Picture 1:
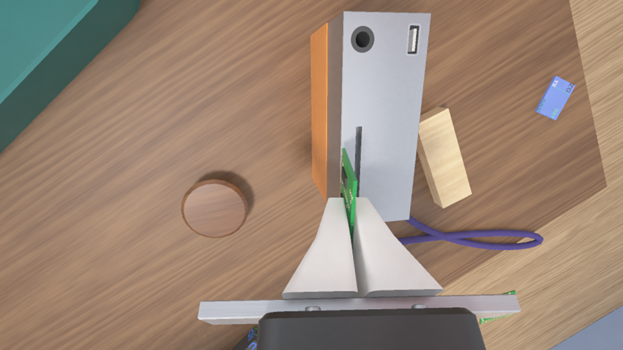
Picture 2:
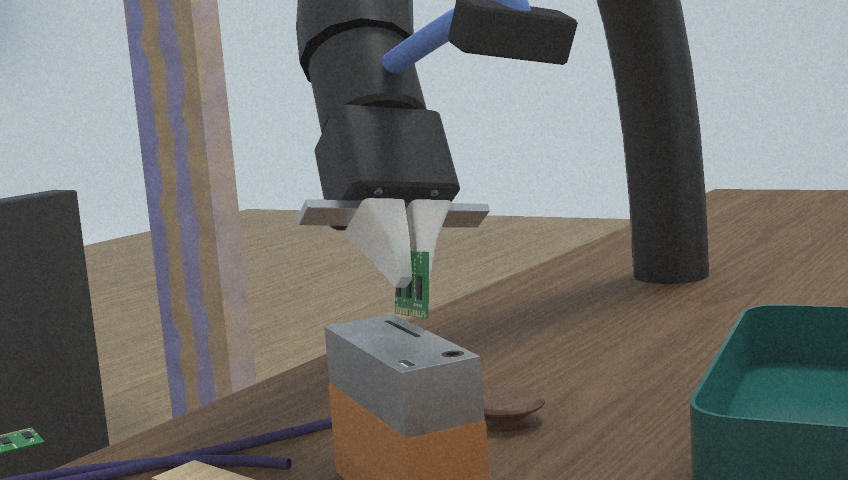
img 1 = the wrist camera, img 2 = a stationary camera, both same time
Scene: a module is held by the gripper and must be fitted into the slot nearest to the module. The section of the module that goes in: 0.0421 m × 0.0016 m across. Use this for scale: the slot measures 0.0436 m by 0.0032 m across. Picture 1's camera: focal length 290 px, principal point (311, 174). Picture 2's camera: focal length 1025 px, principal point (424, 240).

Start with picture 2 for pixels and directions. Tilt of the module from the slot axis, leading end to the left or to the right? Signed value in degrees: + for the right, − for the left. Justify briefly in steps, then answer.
Leading end at (411, 316)
30 mm back along its center line: (411, 262)
If it were straight, that would be at (407, 263)
The difference has a component of 4.6 px to the right
At about 1.82 px/mm, that's 4.6 / 1.82 = 2.5 mm
Its rear end leans asin(2.5 / 30) = 5° that way, so its leading end points to the left
Final answer: -5

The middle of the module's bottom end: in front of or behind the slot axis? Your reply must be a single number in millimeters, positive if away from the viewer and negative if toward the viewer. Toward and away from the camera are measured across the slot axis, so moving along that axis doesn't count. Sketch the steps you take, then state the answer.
Picture 2: leading end at (411, 316), slot at (402, 328)
Picture 1: leading end at (341, 186), slot at (357, 167)
Let g be the gap along the axis, d the offset away from picture 2's camera, and s the offset to the right in picture 2
s ≈ 5.5 mm
In picture 2 it looks 6.4 mm out along the axis: 0.97 g + 0.25 d = 6.4
In picture 1 it looks 12.5 mm across the axis (down is positive): 0.93 d + 0.36 s = 12.5
Solving: g = 3.7 mm, d = 11.3 mm
Final answer: +11.3

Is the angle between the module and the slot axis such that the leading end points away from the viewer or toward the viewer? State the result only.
toward
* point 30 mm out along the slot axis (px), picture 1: (379, 188)
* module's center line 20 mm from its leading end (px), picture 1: (346, 206)
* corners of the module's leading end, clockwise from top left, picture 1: (341, 148), (345, 148), (341, 219), (338, 219)
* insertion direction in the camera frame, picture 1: [-0.17, -0.32, 0.93]
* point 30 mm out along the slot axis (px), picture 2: (397, 274)
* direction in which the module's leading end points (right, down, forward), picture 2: [-0.01, 1.00, 0.00]
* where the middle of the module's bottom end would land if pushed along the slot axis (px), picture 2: (411, 322)
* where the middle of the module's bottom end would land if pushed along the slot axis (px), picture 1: (339, 183)
